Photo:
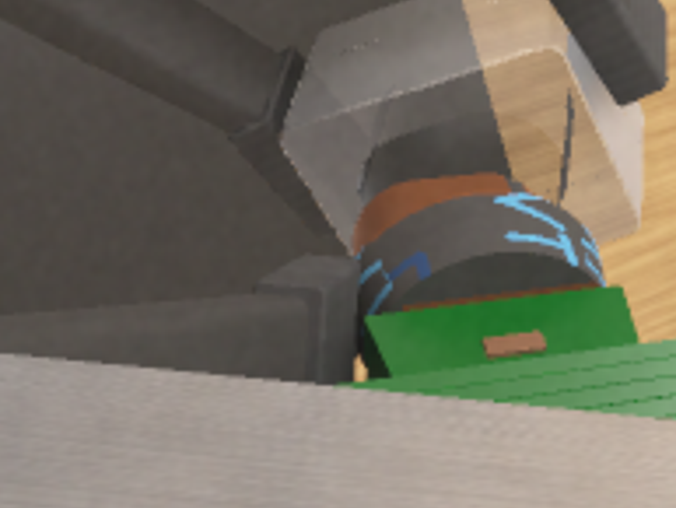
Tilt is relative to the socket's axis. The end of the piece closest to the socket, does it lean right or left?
It leans left.
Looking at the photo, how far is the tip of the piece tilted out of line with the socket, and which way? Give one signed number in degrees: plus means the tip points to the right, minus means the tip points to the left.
-18°
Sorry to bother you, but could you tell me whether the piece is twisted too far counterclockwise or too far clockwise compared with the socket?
Clockwise
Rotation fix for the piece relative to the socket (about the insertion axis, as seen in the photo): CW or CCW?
CCW
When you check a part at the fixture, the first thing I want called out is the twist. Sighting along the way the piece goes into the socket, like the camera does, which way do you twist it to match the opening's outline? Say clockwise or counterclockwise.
counterclockwise
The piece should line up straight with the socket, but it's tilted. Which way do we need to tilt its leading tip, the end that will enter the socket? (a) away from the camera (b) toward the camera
b
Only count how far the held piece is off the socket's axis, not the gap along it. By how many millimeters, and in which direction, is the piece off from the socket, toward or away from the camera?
3 mm away from the camera
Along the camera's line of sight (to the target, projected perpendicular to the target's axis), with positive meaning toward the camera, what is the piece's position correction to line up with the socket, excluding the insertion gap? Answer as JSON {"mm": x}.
{"mm": 3}
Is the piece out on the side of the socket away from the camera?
Yes
